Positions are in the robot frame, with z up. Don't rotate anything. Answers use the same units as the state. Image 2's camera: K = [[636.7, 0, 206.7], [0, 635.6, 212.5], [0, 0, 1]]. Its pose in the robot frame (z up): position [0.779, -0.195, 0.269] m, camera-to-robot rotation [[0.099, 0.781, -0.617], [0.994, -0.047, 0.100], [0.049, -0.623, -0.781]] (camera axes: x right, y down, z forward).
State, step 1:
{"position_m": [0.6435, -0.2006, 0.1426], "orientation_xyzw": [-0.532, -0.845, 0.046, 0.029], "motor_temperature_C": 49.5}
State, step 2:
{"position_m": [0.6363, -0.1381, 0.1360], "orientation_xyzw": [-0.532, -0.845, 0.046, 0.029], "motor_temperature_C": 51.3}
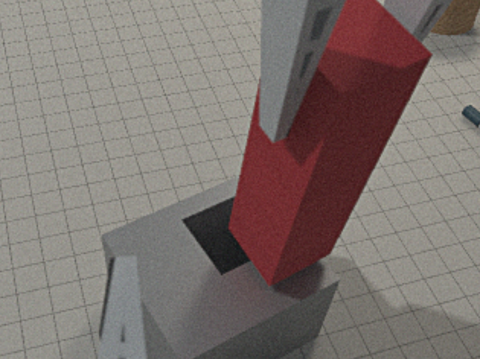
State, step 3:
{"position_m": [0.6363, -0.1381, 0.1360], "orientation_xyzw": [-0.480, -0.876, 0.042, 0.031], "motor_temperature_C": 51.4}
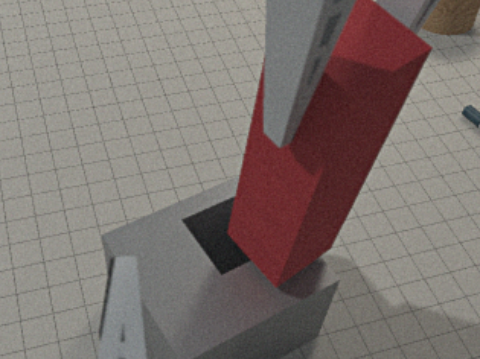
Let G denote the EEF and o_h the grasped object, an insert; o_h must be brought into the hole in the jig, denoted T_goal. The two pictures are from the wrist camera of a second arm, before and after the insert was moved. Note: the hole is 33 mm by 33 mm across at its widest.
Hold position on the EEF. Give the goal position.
[0.6363, -0.1381, 0.1360]

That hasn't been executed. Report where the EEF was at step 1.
[0.6435, -0.2006, 0.1426]

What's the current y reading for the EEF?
-0.1381 m
